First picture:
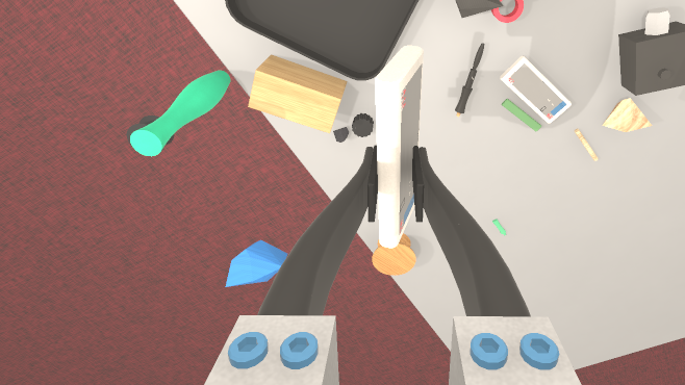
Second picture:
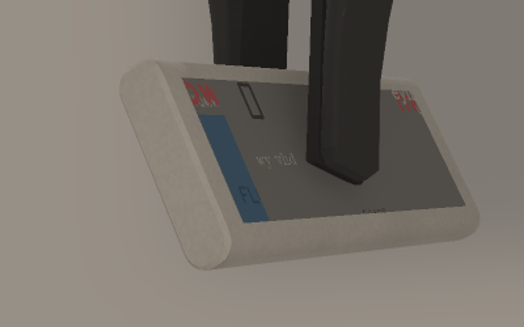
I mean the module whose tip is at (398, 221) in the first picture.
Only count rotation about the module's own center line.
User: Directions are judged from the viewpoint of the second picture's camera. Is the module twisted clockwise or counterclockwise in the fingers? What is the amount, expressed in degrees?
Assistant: 19 degrees counterclockwise

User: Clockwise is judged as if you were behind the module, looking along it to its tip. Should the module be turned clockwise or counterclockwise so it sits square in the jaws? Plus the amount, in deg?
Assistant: 19 degrees counterclockwise
